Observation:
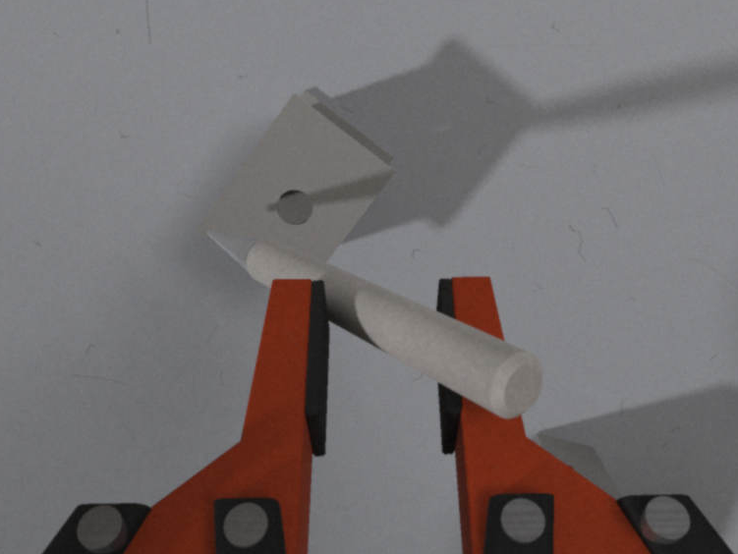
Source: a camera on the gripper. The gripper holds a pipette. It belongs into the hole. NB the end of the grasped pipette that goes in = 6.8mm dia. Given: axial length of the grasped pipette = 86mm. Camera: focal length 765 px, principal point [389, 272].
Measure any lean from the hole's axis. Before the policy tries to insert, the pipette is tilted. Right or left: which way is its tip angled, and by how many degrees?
Left, 34 degrees
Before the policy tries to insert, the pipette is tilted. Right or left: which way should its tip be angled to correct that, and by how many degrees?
Right, 34 degrees
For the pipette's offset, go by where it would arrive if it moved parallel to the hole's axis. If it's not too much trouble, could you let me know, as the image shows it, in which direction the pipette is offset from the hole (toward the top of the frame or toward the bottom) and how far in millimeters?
Toward the bottom of the frame, 3 mm
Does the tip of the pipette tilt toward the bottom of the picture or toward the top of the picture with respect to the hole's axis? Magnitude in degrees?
up, 1 degree
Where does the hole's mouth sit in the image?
[294, 207]
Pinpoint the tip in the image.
[210, 232]
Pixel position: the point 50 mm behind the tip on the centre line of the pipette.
[343, 299]
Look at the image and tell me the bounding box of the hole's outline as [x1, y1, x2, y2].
[276, 189, 312, 225]
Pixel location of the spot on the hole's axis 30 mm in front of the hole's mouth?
[275, 239]
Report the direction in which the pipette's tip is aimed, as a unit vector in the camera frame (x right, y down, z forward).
[-0.57, -0.23, 0.79]
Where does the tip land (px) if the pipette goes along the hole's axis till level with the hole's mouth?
[218, 224]
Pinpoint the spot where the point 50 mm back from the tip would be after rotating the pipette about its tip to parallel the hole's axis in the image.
[129, 311]
